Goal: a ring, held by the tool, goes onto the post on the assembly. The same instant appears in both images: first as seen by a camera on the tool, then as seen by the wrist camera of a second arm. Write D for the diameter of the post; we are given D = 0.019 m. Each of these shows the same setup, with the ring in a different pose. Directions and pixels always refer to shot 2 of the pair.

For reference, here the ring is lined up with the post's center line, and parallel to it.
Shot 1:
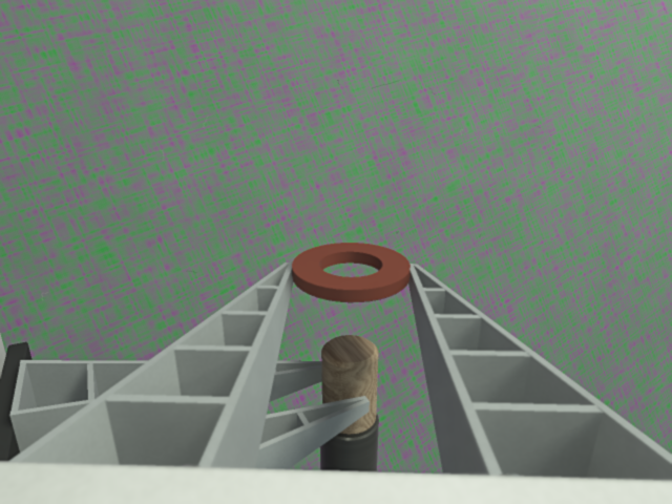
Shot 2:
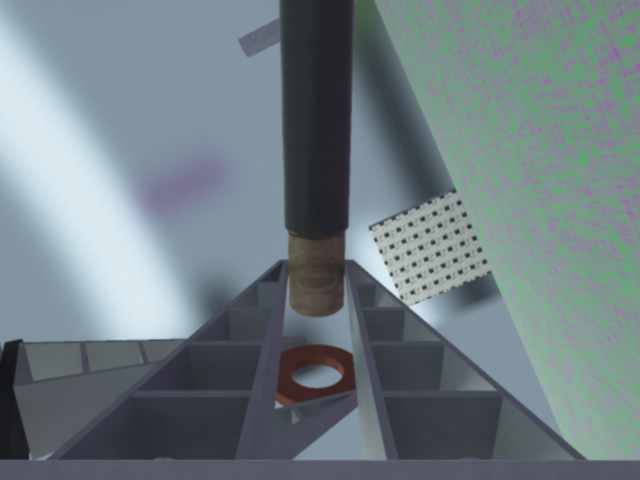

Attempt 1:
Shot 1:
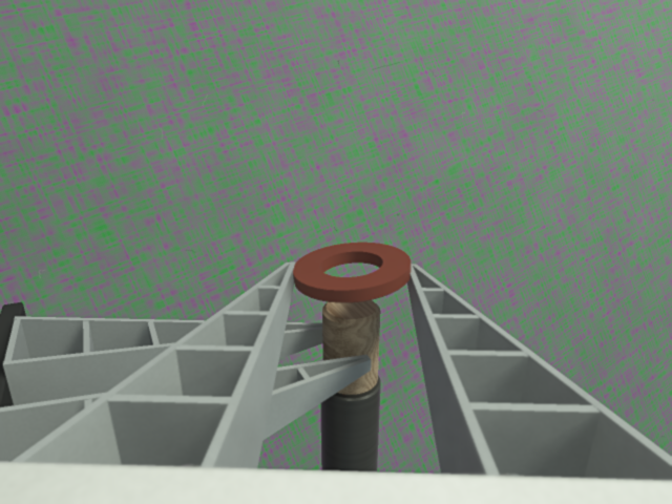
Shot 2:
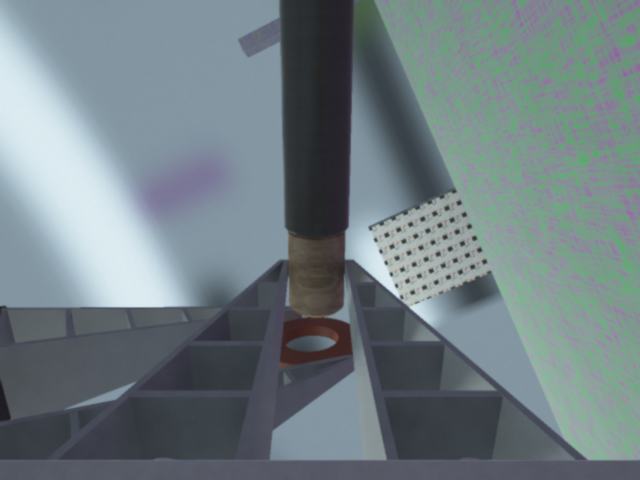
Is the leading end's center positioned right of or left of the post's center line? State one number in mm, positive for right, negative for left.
-2.2

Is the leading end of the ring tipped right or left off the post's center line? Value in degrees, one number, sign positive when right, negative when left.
-2

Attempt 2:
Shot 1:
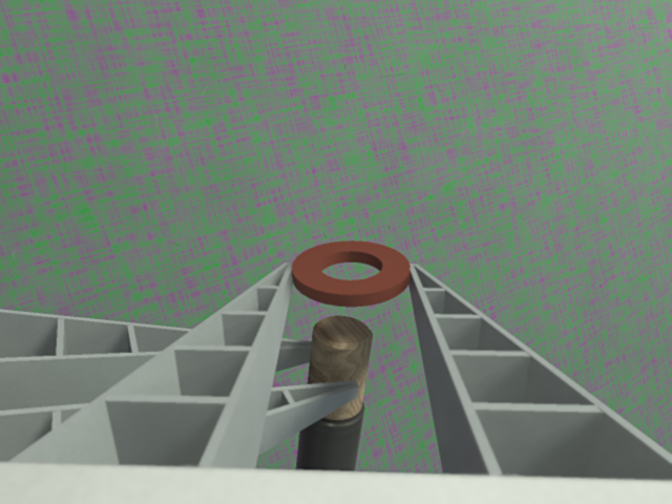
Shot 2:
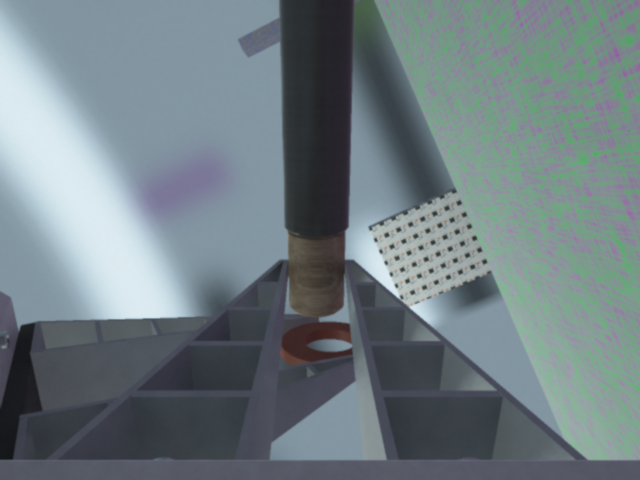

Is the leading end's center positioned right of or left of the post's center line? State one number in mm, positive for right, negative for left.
4.8

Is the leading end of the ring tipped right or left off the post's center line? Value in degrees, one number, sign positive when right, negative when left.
0

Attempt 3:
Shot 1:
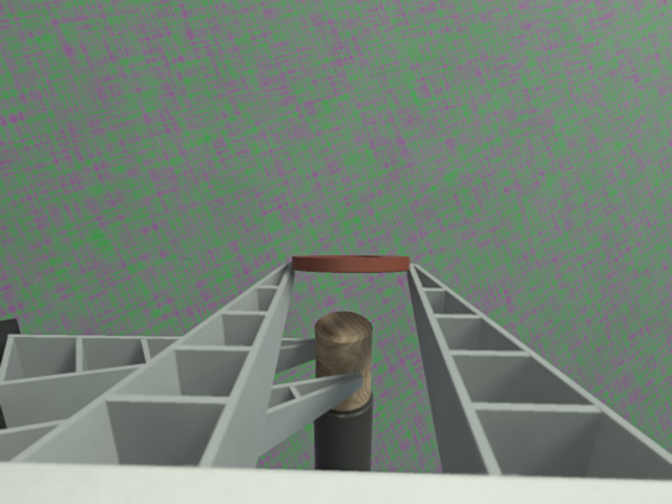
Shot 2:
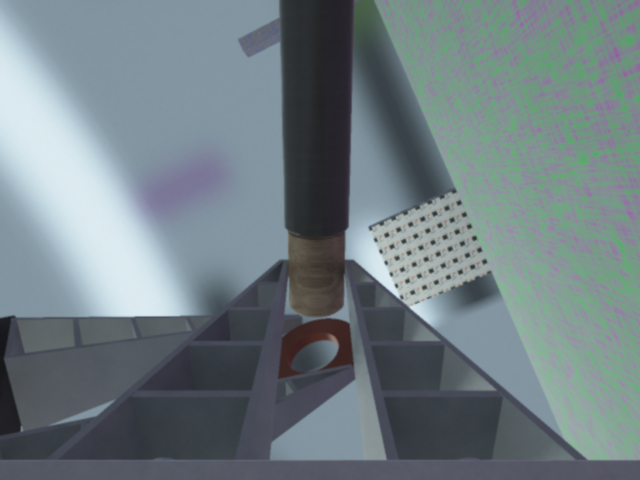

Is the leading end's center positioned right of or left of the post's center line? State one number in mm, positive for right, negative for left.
-1.4

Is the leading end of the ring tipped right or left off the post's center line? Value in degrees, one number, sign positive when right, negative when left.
-19

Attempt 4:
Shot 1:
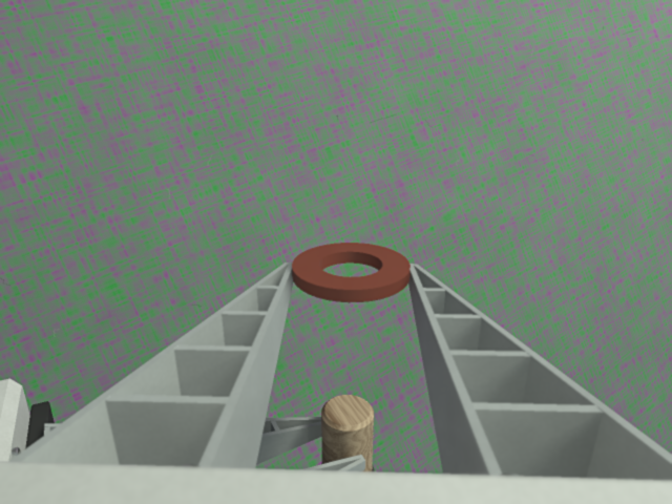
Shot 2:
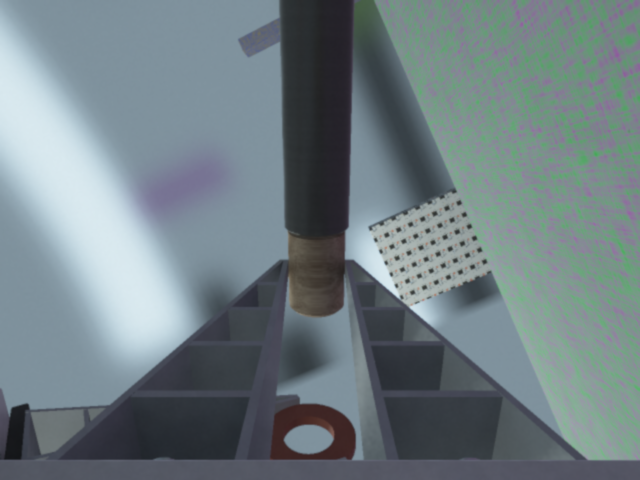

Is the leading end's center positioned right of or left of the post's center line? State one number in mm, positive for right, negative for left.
-3.1

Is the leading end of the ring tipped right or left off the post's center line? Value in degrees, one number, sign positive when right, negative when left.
0

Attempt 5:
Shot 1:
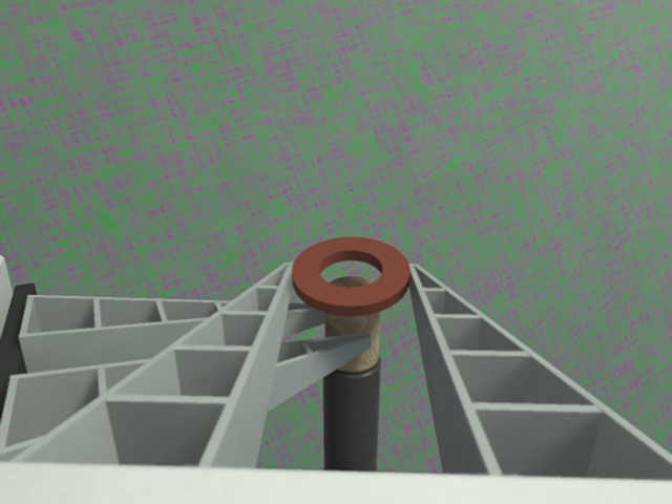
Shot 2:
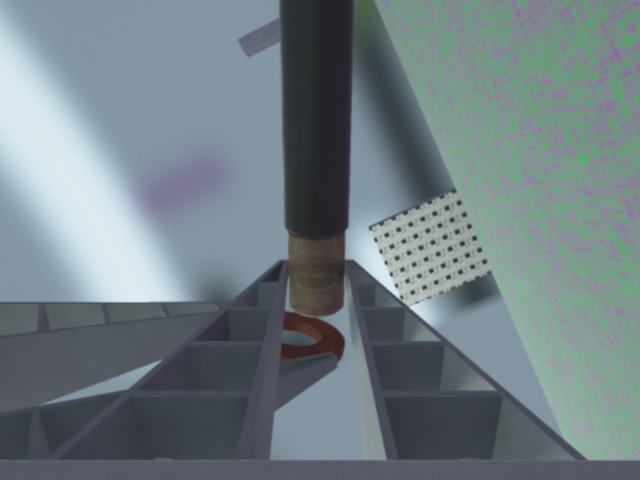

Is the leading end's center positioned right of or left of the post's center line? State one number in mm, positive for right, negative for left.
-8.2

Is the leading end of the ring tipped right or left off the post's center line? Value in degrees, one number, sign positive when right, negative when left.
10
